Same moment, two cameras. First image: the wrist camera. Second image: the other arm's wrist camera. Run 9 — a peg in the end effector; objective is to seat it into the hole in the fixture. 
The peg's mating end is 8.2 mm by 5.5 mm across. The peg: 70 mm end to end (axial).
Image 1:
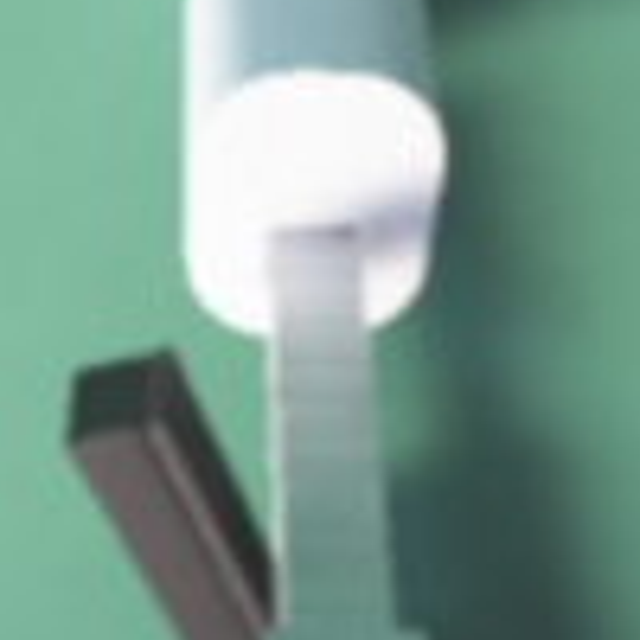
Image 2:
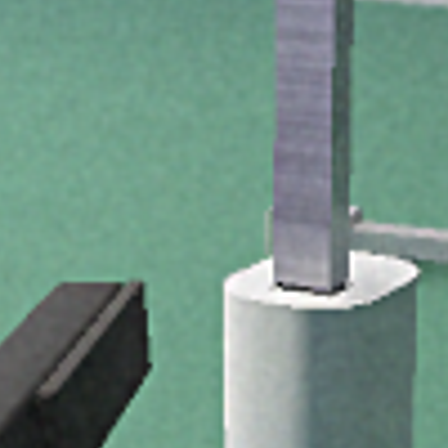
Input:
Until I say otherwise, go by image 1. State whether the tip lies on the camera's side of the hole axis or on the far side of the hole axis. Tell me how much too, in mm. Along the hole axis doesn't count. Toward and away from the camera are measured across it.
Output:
0.5 mm to the camera's side
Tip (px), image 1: (312, 254)
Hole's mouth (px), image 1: (315, 257)
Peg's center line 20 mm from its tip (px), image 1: (322, 406)
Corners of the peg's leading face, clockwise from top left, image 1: (269, 228), (360, 230), (354, 279), (266, 277)
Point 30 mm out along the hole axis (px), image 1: (330, 496)
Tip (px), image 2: (311, 283)
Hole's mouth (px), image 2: (311, 286)
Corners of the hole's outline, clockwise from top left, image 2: (267, 287), (292, 275), (354, 284), (331, 297)
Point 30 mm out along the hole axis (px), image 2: (313, 57)
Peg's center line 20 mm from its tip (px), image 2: (313, 133)
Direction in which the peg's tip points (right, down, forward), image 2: [-0.03, 0.97, 0.22]
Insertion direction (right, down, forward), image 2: [-0.03, 0.97, 0.23]
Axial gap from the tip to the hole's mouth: 0.2 mm
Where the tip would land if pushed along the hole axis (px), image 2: (311, 285)
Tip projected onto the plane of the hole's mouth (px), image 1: (312, 253)
